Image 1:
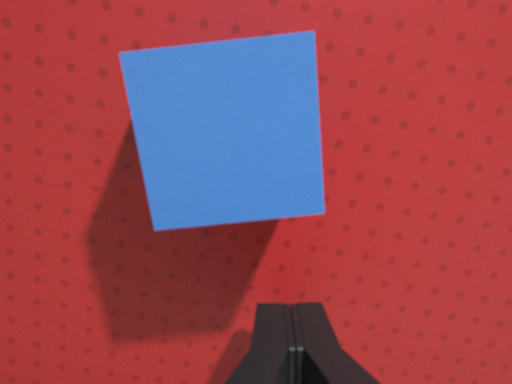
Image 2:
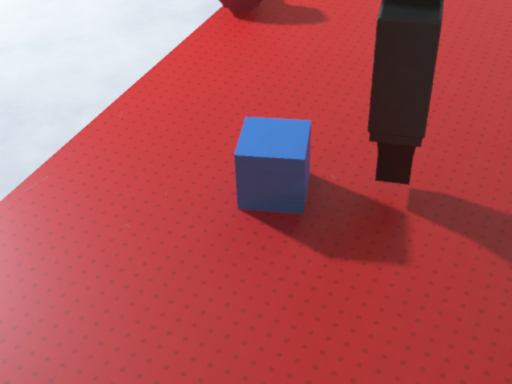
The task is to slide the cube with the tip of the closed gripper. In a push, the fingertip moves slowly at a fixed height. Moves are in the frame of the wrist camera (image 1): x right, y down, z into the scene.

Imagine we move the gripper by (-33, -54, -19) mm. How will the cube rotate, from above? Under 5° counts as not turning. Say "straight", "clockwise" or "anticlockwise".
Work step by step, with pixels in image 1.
The push goes from (289, 328) to (169, 150).
In image 1, it goes mostly up.
The center of mass is at (232, 121). Projected to the push's height, it's at (233, 116).
The push's line passes left of the center of mass.
Pushing up, left of the center of mass, turns it clockwise.
Answer: clockwise

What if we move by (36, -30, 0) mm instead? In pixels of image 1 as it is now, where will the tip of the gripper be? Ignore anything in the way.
(405, 233)
